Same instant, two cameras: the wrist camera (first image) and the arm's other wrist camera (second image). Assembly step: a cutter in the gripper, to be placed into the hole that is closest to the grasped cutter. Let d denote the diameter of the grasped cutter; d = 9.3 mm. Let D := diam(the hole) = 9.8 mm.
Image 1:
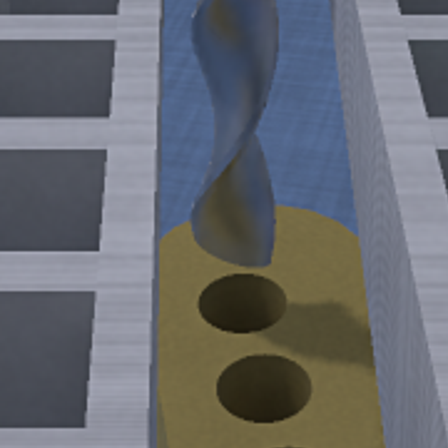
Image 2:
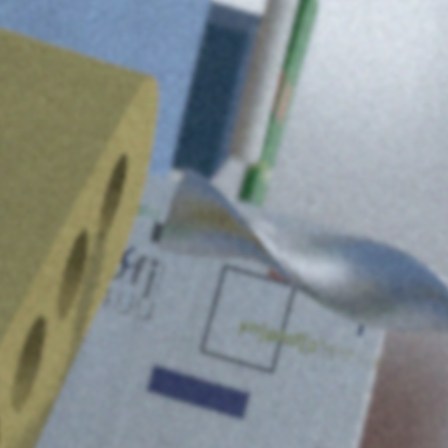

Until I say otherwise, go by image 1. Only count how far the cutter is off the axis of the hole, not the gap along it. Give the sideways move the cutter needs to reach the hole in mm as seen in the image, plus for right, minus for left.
+1 mm

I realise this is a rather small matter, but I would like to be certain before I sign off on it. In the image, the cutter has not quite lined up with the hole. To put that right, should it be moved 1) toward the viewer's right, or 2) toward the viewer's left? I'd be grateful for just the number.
1

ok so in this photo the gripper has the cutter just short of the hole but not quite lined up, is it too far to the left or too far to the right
too far to the left

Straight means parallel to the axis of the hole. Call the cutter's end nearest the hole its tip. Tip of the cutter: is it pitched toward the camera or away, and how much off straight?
Away, 4°

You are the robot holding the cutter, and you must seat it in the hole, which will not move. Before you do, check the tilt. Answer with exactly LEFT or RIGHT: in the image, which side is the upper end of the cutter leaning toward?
RIGHT
